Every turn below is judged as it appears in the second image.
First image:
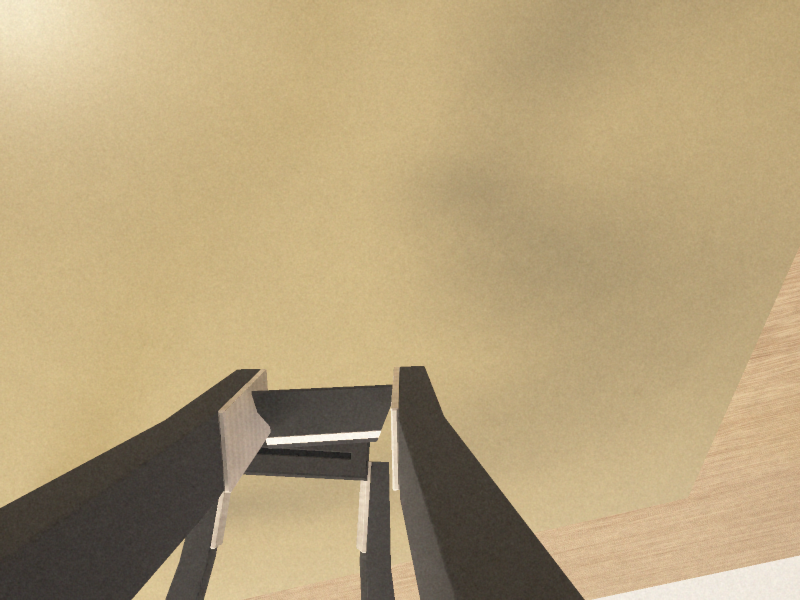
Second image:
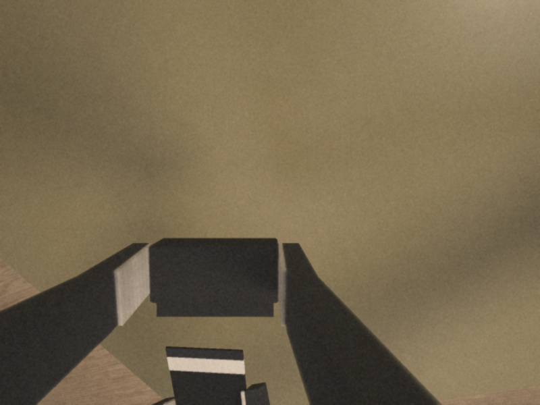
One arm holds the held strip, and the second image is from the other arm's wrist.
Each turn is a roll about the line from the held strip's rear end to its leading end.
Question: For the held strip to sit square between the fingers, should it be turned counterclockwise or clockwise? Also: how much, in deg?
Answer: Counterclockwise, 6°
